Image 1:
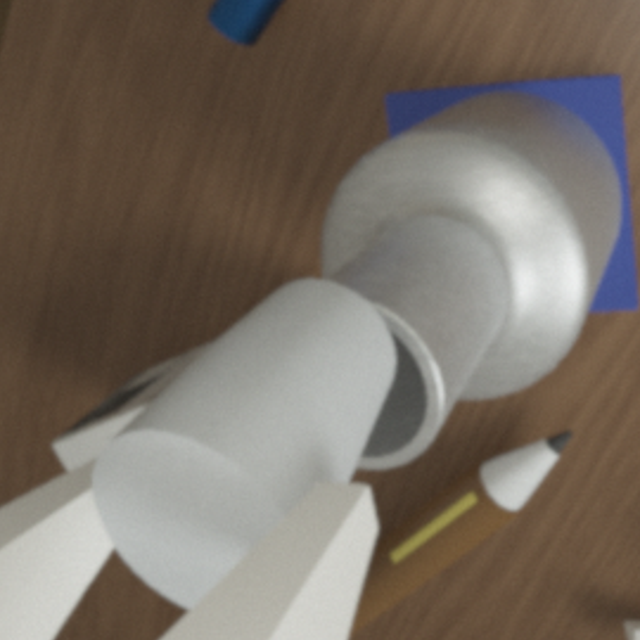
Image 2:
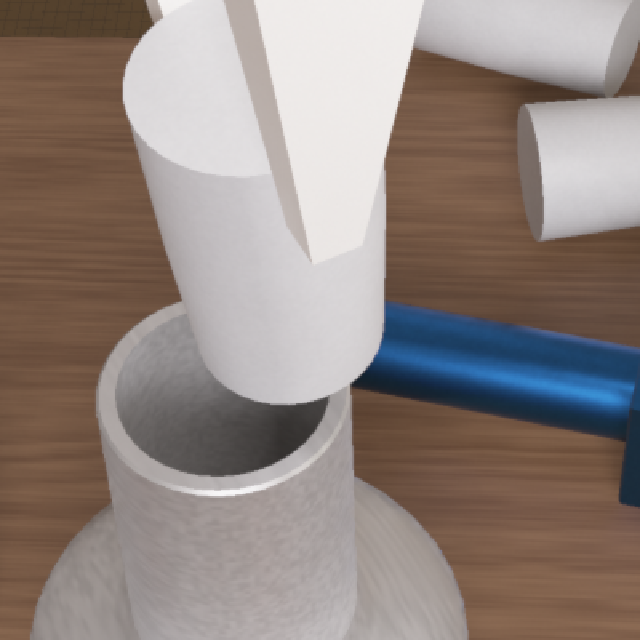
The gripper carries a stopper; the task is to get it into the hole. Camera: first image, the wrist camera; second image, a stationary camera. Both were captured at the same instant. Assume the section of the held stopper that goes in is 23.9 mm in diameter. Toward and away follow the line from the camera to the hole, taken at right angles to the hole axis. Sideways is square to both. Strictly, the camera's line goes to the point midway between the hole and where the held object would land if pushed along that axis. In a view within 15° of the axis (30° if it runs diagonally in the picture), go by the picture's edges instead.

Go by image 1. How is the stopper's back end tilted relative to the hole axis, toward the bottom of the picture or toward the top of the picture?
down
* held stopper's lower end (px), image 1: x=325, y=348
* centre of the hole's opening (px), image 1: x=351, y=387
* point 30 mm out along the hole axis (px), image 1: x=264, y=494
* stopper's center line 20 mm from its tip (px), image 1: x=268, y=424
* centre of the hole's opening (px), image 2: x=222, y=388
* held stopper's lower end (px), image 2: x=289, y=326
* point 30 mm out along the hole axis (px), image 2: x=204, y=210
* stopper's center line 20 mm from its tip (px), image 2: x=272, y=215
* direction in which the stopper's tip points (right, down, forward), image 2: [0.10, 0.62, 0.78]
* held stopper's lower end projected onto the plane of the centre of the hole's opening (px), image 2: x=291, y=359
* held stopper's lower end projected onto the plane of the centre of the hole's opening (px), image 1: x=341, y=332
